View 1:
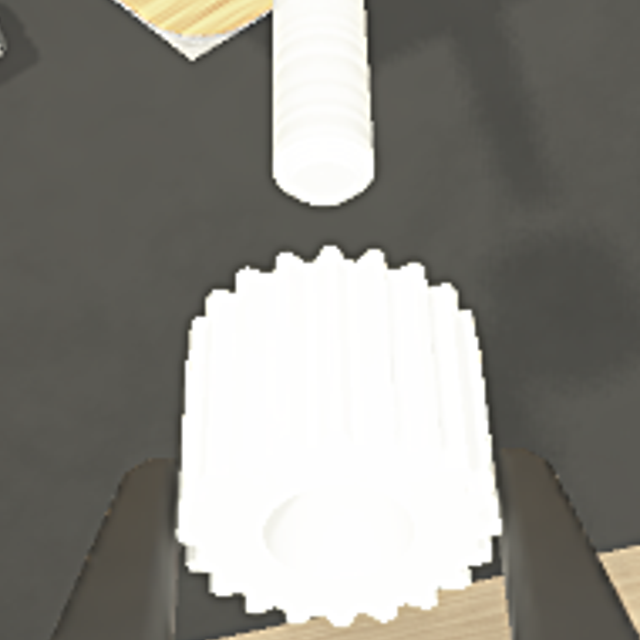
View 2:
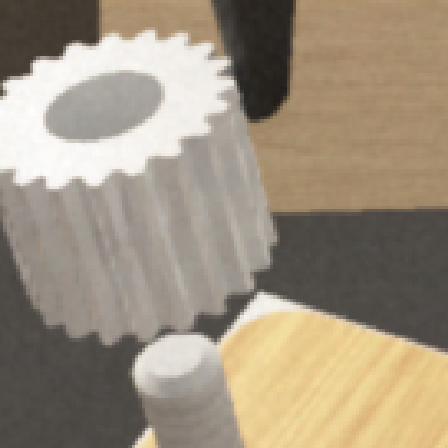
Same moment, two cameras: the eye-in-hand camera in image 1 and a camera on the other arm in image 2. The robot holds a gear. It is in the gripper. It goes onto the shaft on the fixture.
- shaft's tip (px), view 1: x=324, y=183
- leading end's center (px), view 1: x=333, y=349
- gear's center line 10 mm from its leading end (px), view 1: x=336, y=446
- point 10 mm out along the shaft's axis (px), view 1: x=327, y=272
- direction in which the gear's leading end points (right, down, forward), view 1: [-0.01, -0.59, 0.81]
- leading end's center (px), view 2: x=152, y=261
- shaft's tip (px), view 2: x=174, y=355
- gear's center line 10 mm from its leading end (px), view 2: x=126, y=177
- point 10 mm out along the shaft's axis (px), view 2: x=153, y=286
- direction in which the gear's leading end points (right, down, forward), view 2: [0.20, 0.75, 0.63]
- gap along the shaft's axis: 15.8 mm
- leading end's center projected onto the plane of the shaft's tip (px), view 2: x=185, y=373
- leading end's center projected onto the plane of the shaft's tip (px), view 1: x=328, y=204
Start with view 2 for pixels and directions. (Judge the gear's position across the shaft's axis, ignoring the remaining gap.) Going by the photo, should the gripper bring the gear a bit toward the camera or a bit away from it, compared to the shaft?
A bit away from the camera, 2.9 mm.
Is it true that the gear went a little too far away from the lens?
No
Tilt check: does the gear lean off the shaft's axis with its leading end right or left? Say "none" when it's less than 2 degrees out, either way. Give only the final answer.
none
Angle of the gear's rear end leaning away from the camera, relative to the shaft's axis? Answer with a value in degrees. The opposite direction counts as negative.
6
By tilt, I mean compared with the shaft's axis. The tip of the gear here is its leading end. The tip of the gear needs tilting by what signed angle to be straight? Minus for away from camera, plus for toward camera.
-6°
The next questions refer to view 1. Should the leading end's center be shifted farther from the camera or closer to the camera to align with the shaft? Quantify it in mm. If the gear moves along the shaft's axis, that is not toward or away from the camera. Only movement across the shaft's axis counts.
3.0 mm closer
